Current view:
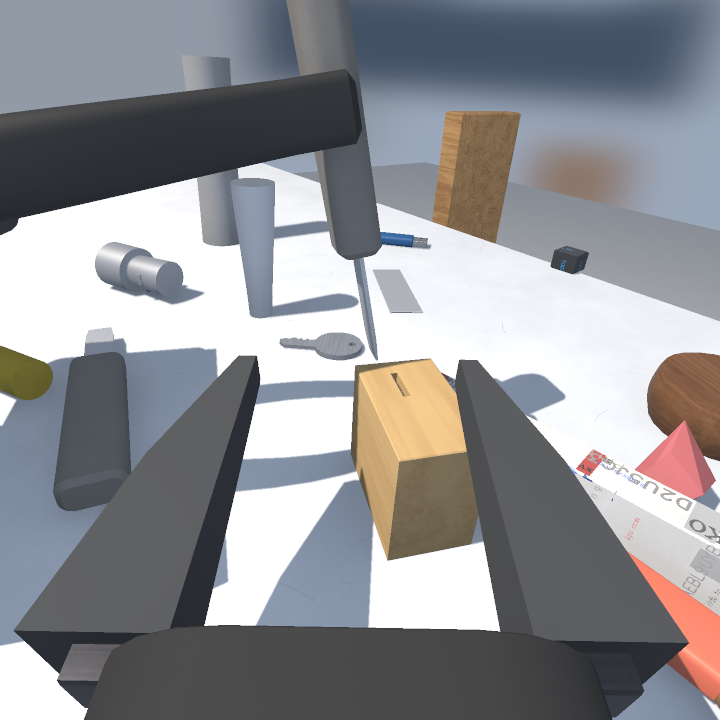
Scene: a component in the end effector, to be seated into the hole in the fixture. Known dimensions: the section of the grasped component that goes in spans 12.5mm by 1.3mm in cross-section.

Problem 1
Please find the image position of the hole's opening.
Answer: (400, 384)
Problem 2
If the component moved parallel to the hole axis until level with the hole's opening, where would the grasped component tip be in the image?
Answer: (373, 355)
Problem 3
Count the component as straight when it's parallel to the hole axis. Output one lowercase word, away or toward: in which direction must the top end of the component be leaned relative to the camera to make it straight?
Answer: toward
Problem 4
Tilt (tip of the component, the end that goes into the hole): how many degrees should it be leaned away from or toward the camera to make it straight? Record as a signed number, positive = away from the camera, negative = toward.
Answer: 2.3°
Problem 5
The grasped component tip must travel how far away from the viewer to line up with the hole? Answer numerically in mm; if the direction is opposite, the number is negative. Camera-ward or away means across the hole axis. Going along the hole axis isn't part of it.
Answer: -17
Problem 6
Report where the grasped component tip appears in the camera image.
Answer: (373, 354)
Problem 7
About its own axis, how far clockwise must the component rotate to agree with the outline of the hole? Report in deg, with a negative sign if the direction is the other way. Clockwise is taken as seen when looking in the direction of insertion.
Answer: -1.9
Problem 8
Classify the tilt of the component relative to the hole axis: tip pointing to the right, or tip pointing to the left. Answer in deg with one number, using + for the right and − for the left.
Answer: 11.9
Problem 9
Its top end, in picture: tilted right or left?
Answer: left
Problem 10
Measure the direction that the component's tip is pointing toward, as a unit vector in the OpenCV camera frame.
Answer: [0.16, 0.87, 0.46]
